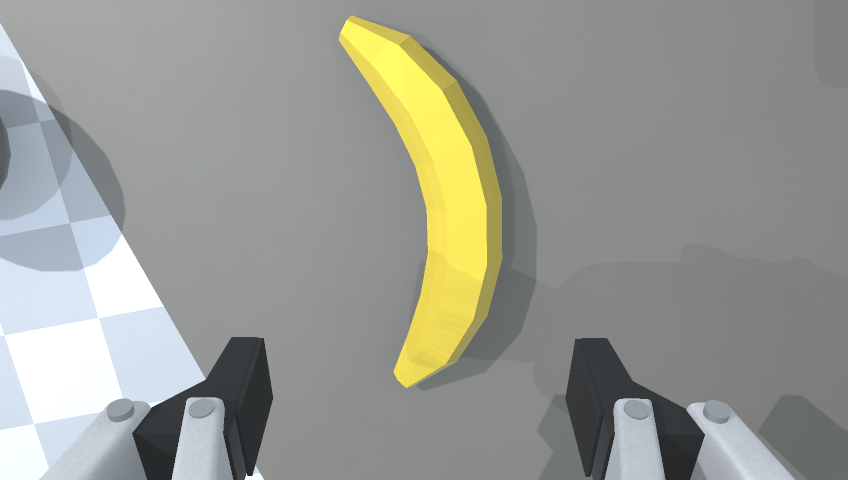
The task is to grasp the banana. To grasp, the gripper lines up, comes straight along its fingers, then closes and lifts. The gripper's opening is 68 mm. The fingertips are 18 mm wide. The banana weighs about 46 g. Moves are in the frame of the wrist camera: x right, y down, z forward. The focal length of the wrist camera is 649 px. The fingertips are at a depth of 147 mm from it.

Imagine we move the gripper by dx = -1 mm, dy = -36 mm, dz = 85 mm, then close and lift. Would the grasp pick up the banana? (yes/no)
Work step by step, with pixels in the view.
Open fingertips: [322, 219] and [512, 220]
Their height above the table: 7 mm
Way in: clear.
The fingers overlap it by 20 mm from their tips.
Width at the pads: 26 mm
Once gripped, the pads press on it about 5° from head-on.
Weight: about 46 g
Center of mass: [442, 206]
The pads can hold that.
Answer: yes
